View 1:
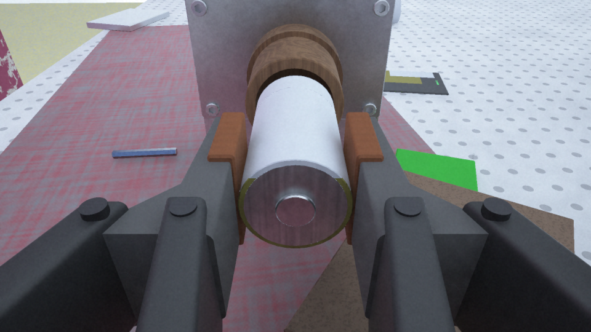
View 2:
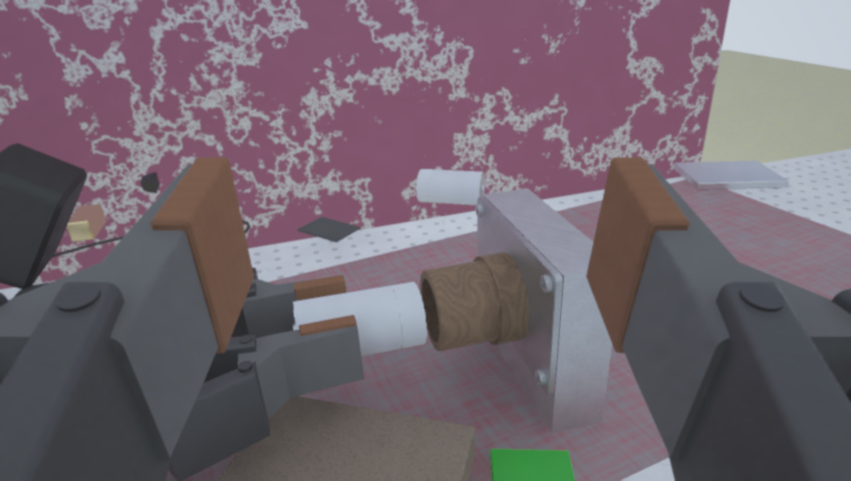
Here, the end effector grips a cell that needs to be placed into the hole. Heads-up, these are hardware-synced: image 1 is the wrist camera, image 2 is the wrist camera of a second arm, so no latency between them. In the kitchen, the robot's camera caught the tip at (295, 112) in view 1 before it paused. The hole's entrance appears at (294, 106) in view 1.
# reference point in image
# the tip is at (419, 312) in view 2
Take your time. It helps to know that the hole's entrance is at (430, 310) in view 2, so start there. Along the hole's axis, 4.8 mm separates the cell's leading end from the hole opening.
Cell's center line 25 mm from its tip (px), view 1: (295, 151)
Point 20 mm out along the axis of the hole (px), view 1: (294, 134)
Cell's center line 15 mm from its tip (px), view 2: (383, 319)
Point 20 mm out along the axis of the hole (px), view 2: (383, 319)
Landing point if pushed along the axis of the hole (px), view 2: (430, 310)
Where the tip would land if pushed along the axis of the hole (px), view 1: (295, 106)

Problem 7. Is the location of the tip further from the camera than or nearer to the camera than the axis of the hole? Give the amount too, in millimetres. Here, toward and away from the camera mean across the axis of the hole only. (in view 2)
0.3 mm nearer

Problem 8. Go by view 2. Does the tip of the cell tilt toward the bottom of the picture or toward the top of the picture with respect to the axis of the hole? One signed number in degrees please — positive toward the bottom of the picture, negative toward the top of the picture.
0
